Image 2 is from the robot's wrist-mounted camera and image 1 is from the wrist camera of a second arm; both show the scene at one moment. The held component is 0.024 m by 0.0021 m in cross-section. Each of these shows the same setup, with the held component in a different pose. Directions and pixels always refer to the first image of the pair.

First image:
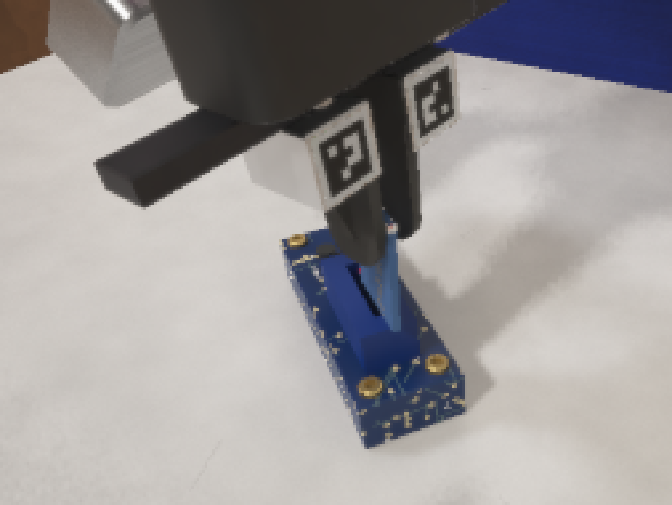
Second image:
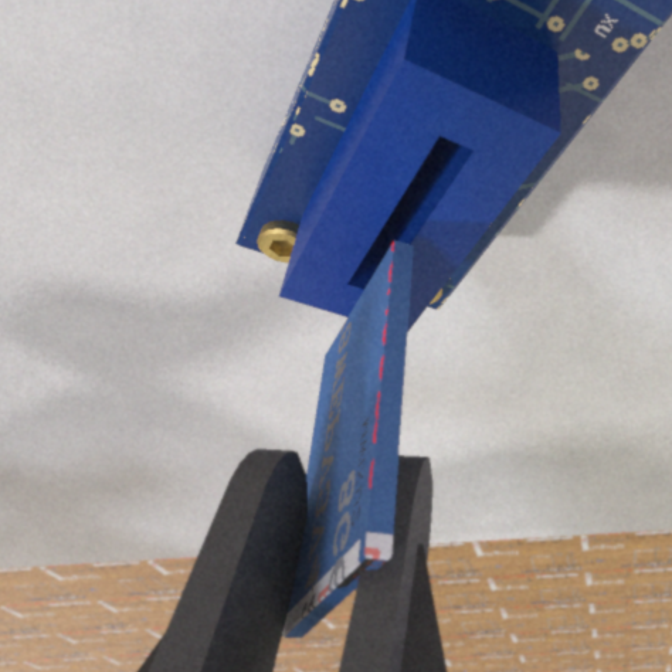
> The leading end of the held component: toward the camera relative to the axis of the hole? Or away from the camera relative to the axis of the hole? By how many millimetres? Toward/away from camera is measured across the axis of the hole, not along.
Toward, 11.4 mm
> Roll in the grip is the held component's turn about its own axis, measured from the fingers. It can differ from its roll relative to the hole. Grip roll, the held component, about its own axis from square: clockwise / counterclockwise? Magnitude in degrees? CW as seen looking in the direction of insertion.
Clockwise, 26 deg

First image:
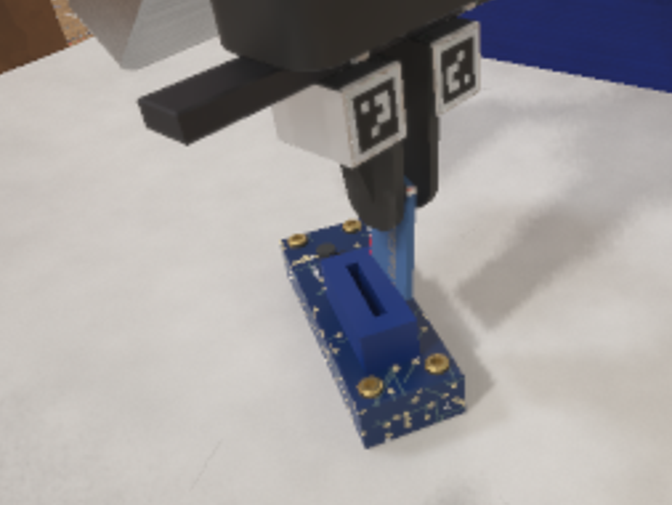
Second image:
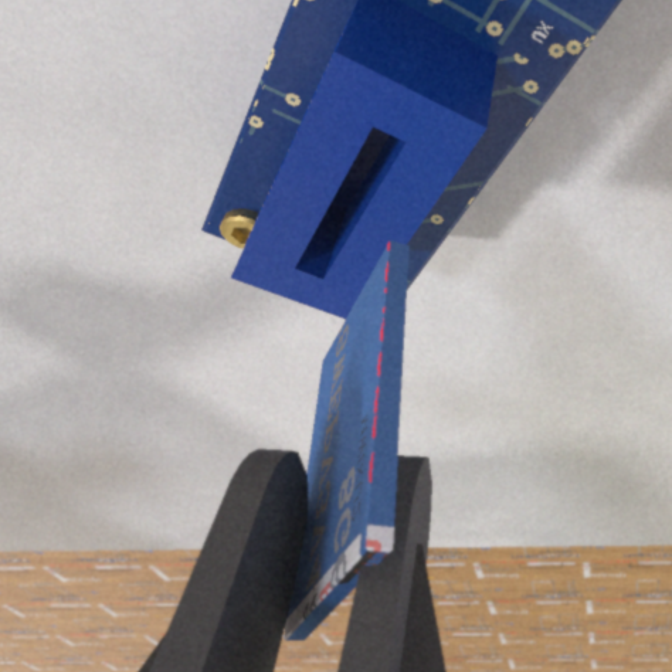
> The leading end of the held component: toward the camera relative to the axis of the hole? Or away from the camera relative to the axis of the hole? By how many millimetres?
Toward, 4.7 mm
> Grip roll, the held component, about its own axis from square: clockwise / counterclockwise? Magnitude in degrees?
Clockwise, 26 deg

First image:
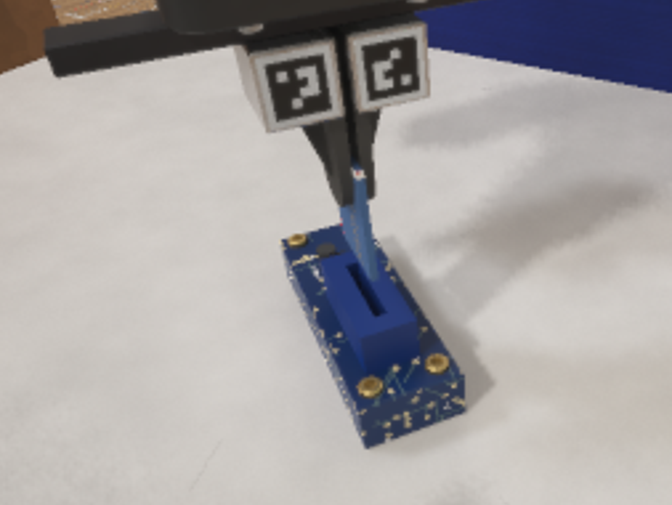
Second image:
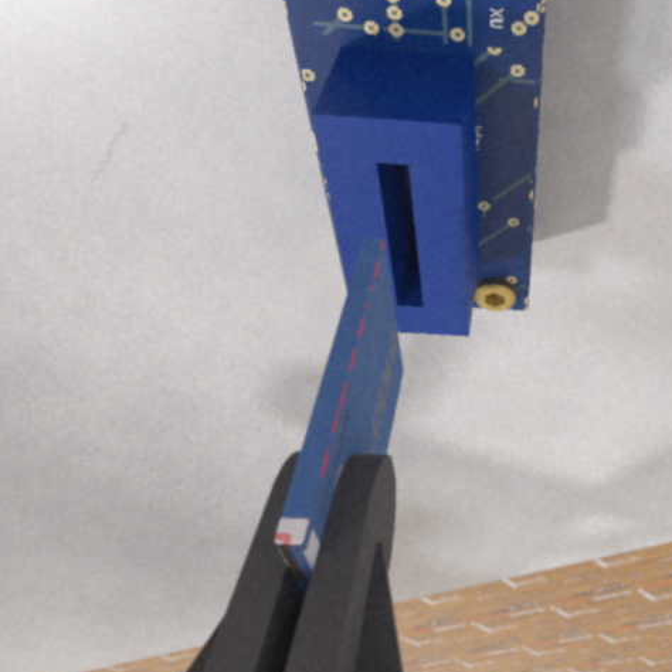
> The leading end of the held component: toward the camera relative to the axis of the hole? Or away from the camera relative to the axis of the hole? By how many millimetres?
0.0 mm
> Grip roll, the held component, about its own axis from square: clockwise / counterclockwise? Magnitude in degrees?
0 deg
